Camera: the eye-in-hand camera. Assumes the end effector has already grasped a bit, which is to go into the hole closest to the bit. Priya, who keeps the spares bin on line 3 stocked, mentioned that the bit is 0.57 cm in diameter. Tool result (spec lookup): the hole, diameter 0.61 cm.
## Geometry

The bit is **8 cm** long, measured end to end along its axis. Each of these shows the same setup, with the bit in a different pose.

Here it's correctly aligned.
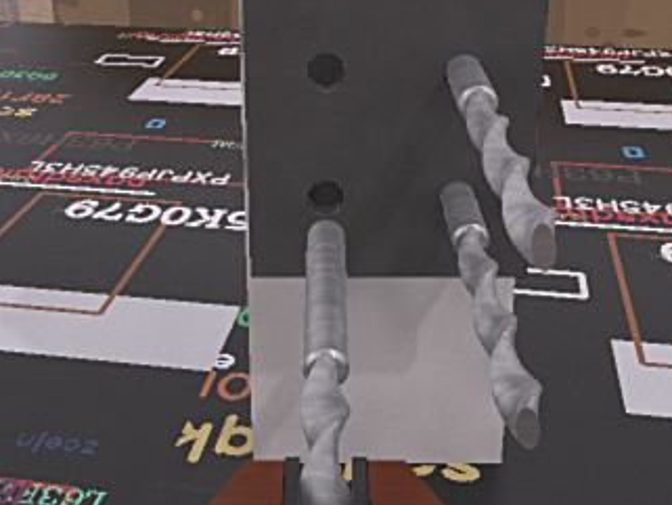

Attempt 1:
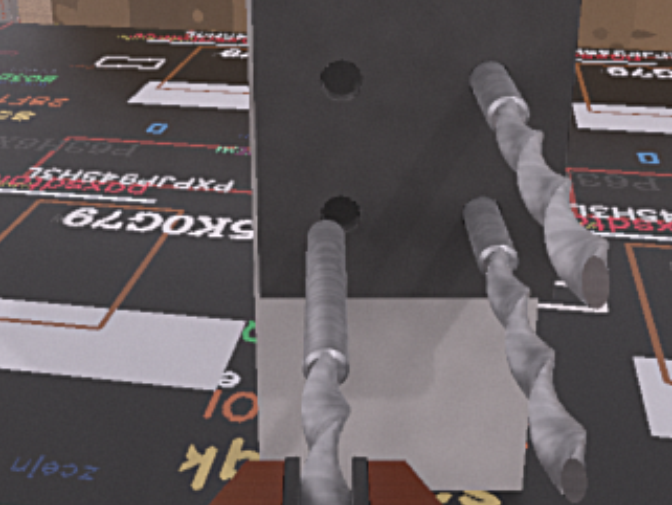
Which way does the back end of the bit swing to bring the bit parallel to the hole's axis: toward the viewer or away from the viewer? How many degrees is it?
0 degrees
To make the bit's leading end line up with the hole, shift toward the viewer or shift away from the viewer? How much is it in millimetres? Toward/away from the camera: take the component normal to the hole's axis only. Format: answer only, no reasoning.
Toward, 2.0 mm
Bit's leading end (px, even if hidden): (326, 235)
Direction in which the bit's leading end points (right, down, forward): [0.00, -0.34, 0.94]
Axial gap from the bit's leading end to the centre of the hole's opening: 3.0 mm

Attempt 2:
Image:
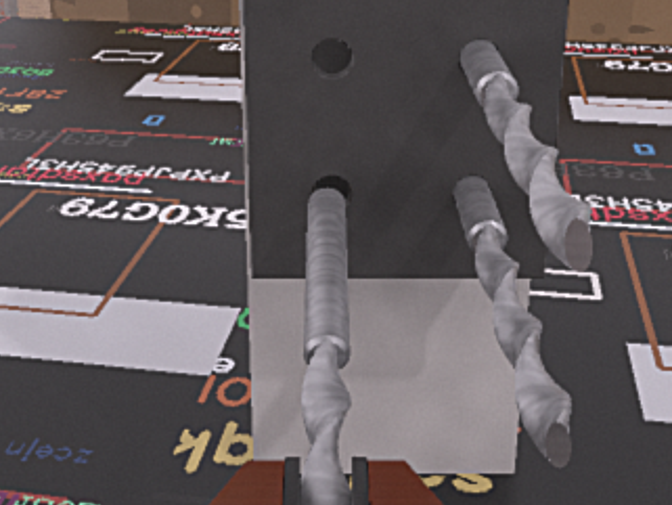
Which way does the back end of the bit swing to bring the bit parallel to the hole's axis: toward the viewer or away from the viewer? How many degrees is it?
Toward, 6 degrees
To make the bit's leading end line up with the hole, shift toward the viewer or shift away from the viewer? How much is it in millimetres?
Away, 0.9 mm
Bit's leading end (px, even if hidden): (326, 202)
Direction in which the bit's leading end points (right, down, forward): [0.00, -0.43, 0.90]
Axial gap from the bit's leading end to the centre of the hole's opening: 4.9 mm

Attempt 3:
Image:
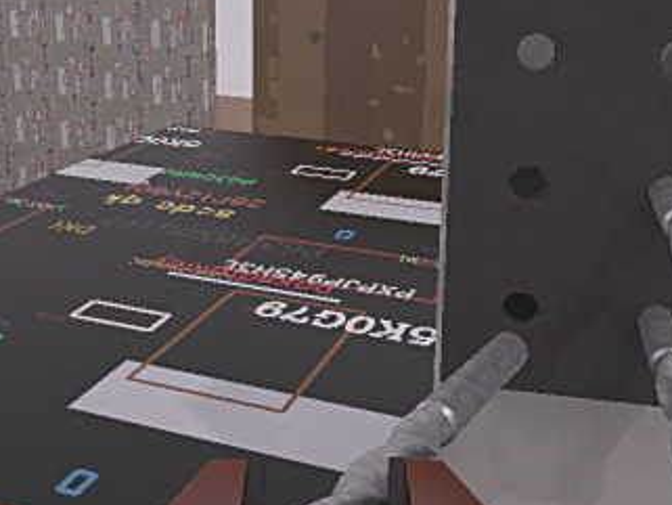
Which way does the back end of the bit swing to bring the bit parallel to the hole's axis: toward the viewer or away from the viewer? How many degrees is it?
Away, 10 degrees
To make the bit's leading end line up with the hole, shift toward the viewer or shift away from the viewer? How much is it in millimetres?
Away, 1.1 mm
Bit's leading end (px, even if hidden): (510, 350)
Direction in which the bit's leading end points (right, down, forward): [0.43, -0.03, 0.90]
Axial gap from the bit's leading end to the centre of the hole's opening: 18.1 mm

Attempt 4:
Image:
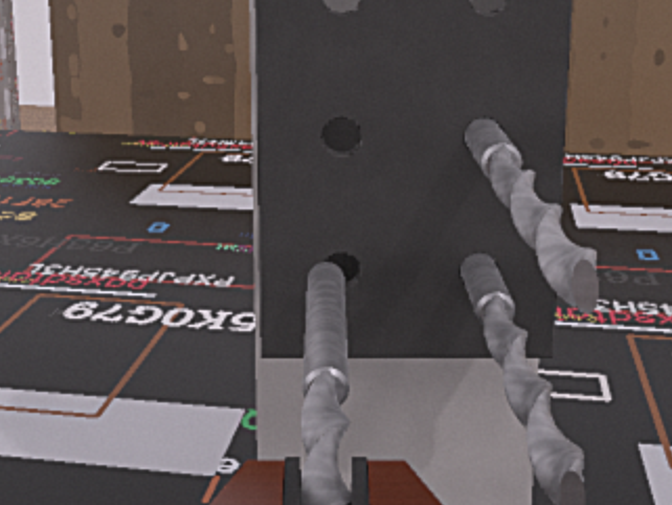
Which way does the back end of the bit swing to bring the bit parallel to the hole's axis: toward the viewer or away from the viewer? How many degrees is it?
0 degrees
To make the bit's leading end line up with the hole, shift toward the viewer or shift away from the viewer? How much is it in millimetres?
Away, 0.3 mm
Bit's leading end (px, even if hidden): (325, 278)
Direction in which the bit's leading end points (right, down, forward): [0.00, -0.21, 0.98]
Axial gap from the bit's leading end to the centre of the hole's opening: 3.4 mm
